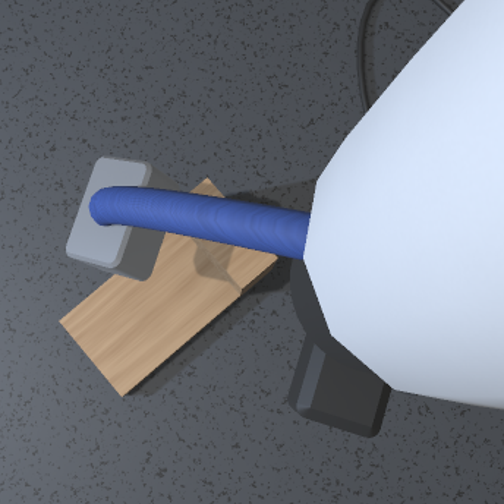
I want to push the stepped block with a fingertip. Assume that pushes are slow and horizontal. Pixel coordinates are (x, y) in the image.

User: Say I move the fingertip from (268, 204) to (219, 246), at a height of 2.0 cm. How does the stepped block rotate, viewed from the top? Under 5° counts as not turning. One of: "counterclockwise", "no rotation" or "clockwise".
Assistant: no rotation
